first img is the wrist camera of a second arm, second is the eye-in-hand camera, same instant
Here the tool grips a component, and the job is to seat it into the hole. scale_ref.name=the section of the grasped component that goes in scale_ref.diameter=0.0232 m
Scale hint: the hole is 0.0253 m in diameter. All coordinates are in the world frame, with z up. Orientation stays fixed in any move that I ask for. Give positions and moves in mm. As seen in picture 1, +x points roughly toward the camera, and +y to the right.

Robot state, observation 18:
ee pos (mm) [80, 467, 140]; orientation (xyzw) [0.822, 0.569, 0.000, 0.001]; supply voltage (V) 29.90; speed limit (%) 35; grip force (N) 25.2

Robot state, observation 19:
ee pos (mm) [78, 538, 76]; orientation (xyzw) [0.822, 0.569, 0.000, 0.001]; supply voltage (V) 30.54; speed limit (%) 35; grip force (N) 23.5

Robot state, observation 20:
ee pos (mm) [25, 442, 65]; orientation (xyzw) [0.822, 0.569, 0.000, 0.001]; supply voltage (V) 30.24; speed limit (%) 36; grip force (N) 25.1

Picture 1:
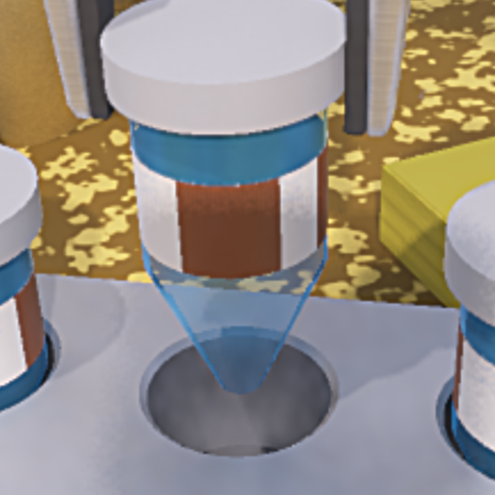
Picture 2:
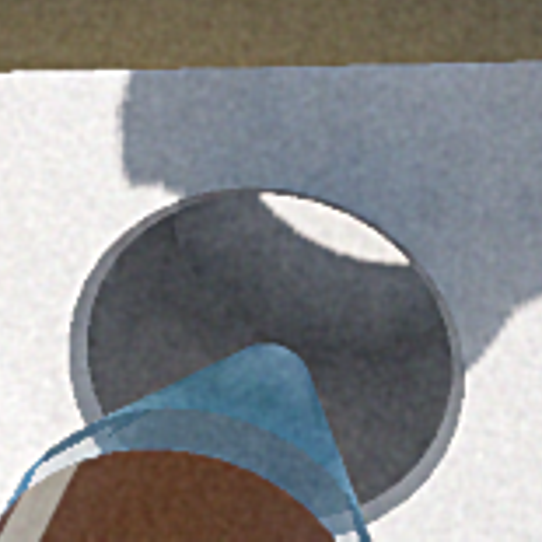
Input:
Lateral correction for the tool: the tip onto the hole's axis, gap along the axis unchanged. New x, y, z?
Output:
[25, 442, 65]

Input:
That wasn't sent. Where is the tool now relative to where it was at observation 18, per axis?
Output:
[-55, -25, -75]
